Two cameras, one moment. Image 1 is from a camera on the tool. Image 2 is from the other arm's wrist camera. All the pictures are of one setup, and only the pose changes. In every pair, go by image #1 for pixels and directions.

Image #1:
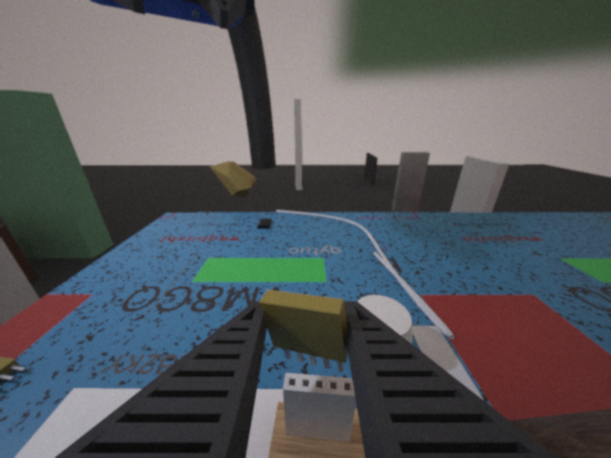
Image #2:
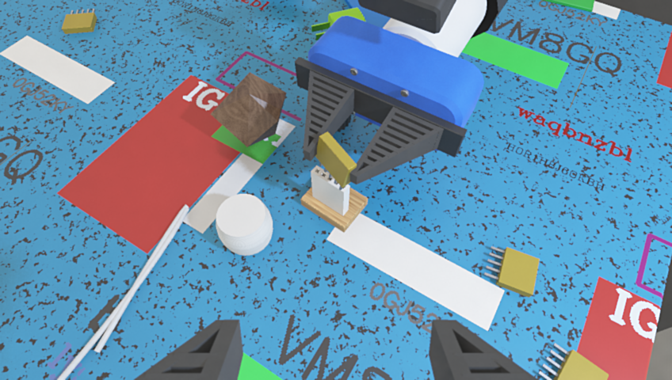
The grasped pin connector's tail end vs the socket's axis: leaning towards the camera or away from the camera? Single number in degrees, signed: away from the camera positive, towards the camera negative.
-2

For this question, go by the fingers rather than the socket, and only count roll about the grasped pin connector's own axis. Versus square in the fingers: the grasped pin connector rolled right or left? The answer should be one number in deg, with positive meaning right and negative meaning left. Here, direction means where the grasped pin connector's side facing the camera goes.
-20

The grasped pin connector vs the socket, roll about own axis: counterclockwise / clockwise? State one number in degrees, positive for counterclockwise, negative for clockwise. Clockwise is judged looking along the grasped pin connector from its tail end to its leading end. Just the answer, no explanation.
-15
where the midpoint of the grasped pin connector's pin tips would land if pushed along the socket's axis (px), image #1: [313, 375]
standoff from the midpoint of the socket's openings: 7.2 mm

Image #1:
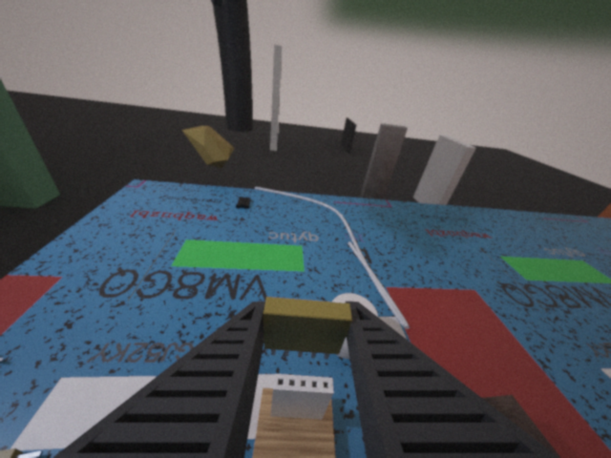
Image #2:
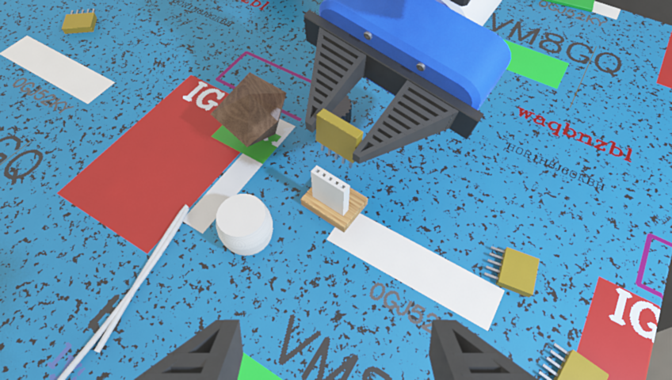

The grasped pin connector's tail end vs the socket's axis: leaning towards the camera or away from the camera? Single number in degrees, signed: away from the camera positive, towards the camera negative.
-3

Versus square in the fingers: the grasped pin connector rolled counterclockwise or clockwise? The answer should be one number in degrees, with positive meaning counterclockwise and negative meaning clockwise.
-1

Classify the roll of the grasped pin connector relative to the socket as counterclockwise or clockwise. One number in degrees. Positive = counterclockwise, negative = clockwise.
0
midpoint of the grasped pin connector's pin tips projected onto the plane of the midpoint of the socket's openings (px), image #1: [293, 384]
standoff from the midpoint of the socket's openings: 24.6 mm
